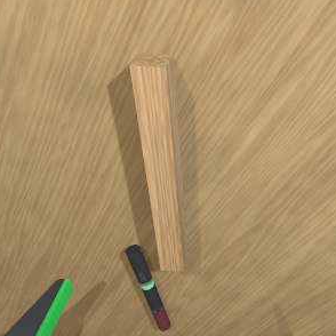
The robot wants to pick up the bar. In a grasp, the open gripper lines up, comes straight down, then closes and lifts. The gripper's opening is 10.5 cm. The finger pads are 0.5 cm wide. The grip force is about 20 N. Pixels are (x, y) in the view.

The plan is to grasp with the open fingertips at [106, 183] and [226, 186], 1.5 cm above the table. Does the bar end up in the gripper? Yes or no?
Yes
